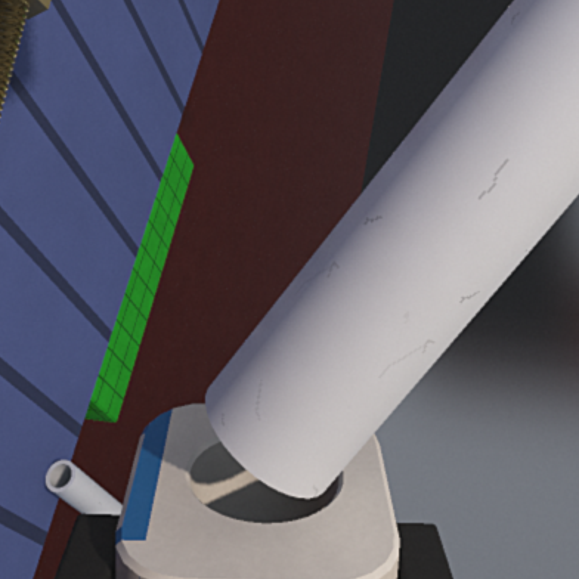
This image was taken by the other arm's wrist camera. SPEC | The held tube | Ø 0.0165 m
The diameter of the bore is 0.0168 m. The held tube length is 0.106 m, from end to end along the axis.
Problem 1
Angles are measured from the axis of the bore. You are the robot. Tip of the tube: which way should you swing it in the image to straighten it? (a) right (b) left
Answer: a
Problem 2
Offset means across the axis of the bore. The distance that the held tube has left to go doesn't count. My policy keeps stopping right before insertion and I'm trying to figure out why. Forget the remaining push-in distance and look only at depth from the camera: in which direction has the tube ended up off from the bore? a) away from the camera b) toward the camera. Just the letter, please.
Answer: b
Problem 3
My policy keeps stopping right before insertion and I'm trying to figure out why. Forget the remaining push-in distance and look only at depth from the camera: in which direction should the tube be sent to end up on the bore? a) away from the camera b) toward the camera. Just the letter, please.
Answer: a
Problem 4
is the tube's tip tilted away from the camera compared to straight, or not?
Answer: yes
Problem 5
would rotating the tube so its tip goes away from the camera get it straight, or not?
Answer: no
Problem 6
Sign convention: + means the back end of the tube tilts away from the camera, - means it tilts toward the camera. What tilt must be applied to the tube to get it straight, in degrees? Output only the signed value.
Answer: +2
